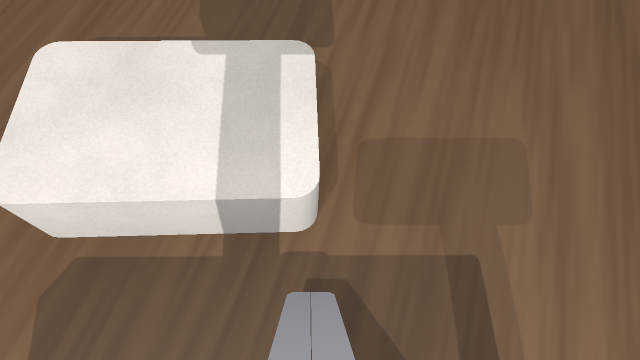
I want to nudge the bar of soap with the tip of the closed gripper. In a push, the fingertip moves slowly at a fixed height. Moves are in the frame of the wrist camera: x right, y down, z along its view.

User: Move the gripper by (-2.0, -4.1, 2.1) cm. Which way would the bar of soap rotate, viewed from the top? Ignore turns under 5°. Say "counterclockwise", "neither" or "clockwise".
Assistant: counterclockwise

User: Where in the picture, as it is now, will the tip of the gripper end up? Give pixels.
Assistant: (251, 150)

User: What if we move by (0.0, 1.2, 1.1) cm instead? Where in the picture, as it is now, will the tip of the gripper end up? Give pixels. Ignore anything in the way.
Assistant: (312, 325)

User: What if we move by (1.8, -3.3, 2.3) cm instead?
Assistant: (367, 176)
